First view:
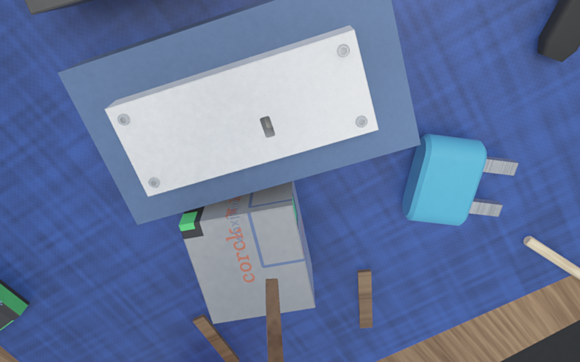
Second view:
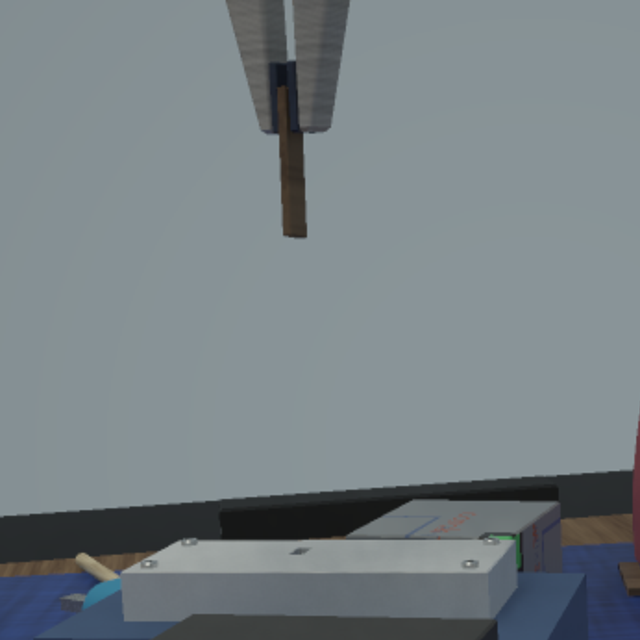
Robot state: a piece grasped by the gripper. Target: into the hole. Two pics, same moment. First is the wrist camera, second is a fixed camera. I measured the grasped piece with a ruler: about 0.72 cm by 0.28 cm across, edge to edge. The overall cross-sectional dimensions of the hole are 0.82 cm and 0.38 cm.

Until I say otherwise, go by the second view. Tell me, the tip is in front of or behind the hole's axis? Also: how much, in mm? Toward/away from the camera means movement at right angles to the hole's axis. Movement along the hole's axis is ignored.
11 mm behind

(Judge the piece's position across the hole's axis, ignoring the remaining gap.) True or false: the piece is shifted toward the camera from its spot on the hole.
False

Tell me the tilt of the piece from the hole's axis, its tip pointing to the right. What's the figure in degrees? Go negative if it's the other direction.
-1

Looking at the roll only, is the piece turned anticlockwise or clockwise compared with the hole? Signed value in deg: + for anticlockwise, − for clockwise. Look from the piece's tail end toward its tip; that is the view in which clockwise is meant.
-18

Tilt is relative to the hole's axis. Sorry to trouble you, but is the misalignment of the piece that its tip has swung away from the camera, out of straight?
No
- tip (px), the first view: (271, 289)
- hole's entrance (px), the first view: (267, 127)
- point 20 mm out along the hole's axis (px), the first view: (265, 146)
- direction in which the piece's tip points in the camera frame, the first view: [-0.07, -0.54, 0.84]
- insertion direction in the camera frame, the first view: [-0.01, -0.43, 0.90]
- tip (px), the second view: (295, 237)
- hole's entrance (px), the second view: (300, 550)
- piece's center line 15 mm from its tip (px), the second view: (292, 180)
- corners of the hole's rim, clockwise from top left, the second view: (288, 554), (298, 547), (312, 547), (302, 554)
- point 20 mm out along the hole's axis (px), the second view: (296, 475)
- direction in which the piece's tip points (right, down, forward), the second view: [0.04, 1.00, 0.00]
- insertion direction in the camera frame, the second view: [0.04, 0.99, 0.14]
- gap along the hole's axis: 82 mm
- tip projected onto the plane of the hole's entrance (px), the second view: (313, 541)
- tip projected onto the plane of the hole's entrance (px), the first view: (277, 154)

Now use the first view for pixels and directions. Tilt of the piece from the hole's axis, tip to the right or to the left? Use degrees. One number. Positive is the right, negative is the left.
-4
